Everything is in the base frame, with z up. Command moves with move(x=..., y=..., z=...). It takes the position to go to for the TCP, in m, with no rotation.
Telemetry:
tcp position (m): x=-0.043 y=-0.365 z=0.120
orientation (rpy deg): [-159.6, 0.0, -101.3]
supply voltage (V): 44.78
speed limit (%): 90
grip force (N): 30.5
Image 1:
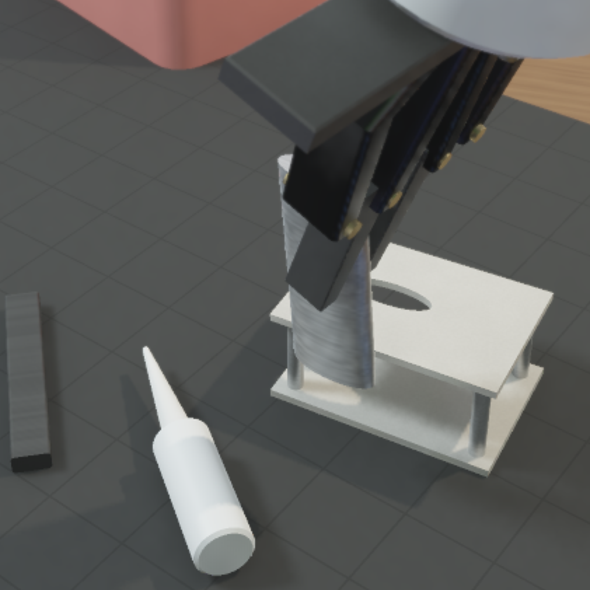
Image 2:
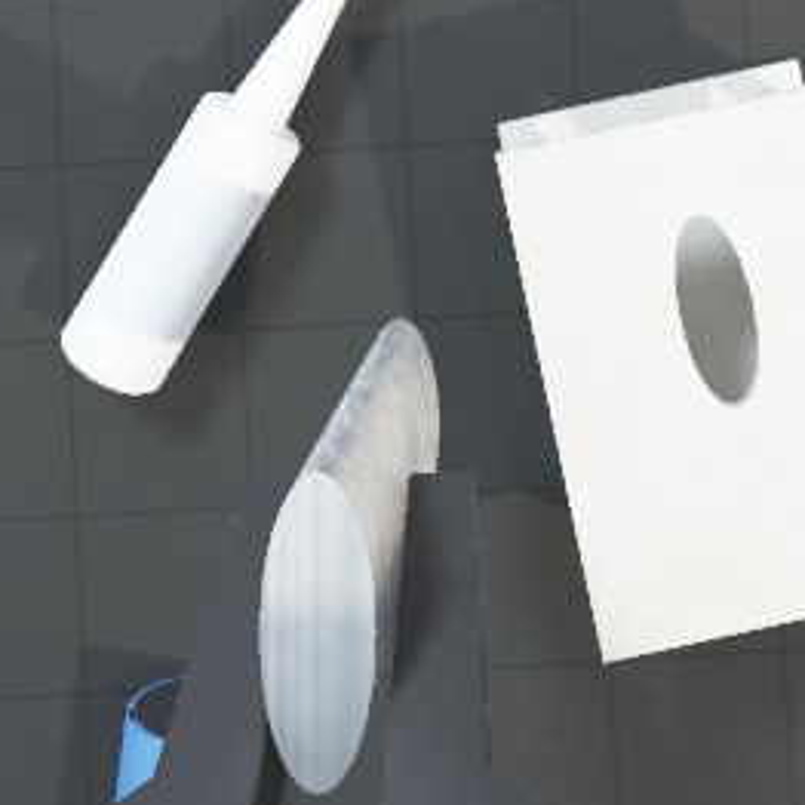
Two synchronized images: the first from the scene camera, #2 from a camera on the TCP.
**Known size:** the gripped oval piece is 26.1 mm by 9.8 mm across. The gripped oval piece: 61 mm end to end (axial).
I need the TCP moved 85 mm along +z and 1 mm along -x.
move(x=-0.044, y=-0.365, z=0.205)
